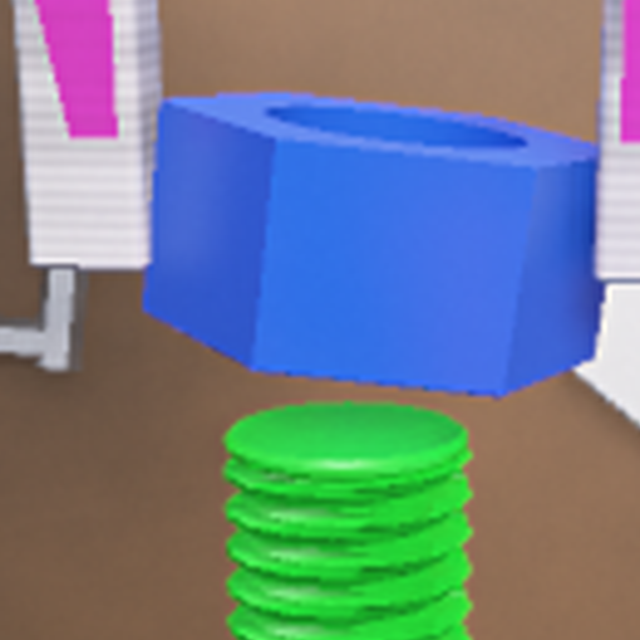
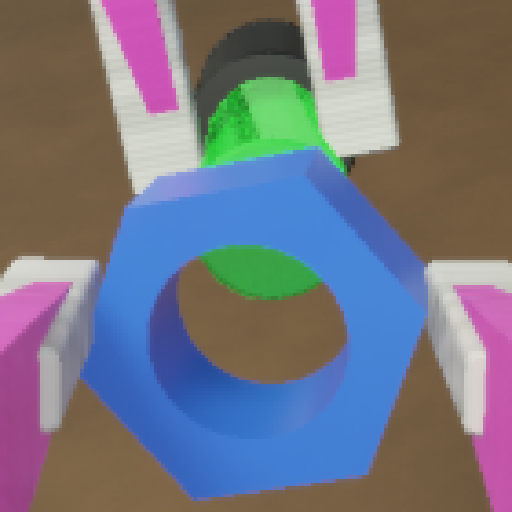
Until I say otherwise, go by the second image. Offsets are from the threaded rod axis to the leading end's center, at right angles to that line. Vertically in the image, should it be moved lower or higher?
Higher
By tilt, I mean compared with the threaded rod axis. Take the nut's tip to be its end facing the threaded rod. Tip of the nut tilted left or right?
Right
